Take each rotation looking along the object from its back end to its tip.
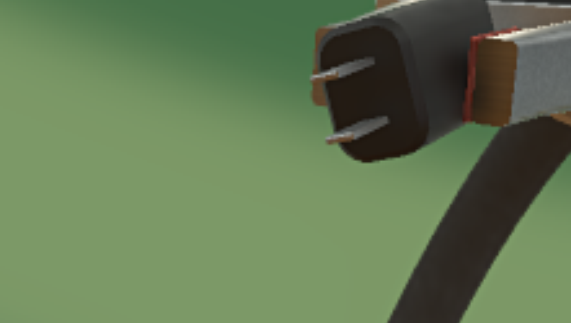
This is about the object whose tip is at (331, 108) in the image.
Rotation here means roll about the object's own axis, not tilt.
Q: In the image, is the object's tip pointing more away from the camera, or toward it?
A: Toward

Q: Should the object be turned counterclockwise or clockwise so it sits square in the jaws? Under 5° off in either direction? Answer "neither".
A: Counterclockwise

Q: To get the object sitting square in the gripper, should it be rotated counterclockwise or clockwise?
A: Counterclockwise
